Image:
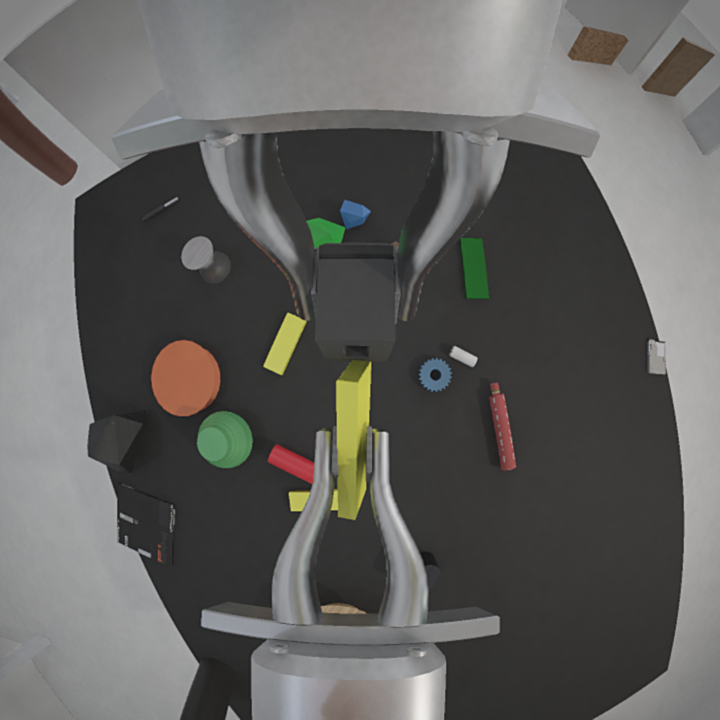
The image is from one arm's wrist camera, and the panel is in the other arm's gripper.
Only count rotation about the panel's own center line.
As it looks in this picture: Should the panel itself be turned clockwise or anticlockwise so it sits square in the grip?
Anticlockwise
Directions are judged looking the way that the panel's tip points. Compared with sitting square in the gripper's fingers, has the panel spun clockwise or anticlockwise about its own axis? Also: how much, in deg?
13 deg anticlockwise
